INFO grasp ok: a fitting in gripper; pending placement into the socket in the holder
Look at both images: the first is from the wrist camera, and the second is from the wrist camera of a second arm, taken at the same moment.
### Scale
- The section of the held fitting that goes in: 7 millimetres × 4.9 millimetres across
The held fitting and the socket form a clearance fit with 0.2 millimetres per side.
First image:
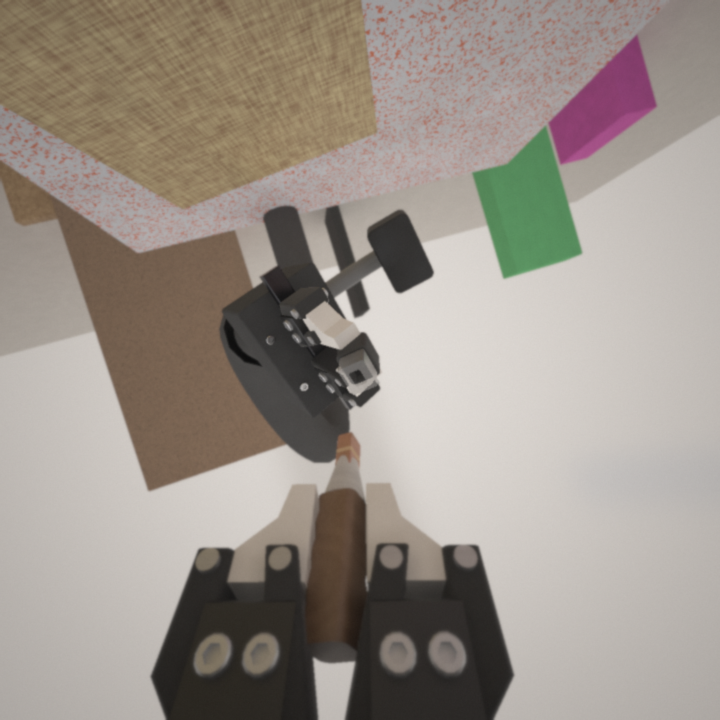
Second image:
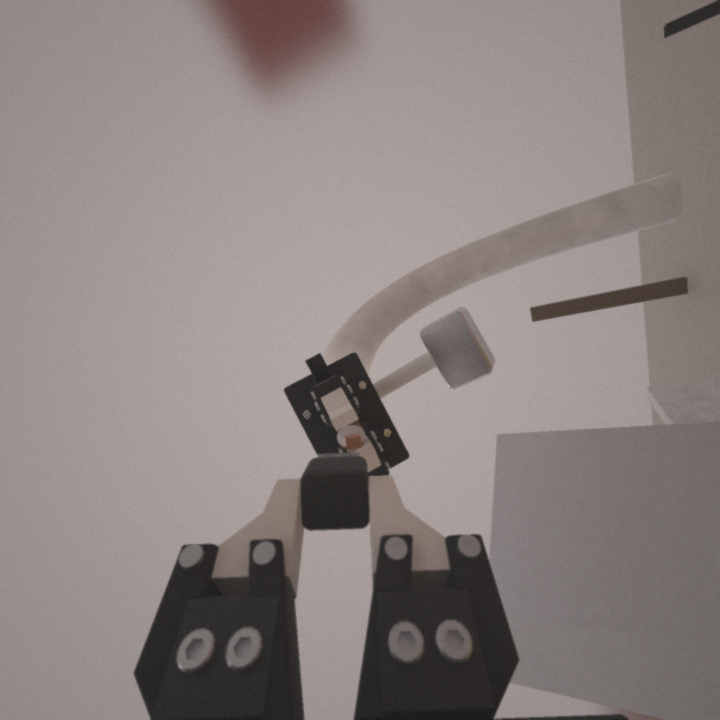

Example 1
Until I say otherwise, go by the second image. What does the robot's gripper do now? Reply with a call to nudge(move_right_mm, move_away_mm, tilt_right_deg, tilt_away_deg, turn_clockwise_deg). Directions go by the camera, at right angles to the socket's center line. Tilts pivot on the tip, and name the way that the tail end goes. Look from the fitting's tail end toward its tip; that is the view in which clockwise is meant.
nudge(-3.6, 0.7, 4, -5, -4)
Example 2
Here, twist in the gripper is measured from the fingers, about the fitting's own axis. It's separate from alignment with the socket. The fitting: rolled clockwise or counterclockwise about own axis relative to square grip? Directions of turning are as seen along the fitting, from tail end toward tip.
counterclockwise
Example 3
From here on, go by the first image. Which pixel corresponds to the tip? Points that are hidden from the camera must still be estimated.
(349, 440)
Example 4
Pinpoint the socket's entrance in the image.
(357, 378)
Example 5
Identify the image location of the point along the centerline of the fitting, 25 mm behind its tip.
(343, 515)
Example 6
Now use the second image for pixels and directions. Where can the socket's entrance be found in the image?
(340, 472)
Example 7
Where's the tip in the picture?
(353, 442)
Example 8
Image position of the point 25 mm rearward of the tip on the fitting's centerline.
(350, 435)
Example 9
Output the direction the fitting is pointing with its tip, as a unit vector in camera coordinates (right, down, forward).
[0.08, -0.08, -0.99]
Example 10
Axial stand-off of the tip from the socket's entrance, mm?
40.8 mm
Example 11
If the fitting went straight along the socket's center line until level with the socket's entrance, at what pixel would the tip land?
(351, 471)
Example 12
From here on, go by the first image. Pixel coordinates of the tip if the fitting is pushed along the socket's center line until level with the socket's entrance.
(354, 371)
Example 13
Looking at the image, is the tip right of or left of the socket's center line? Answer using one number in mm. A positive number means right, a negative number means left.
-1.8
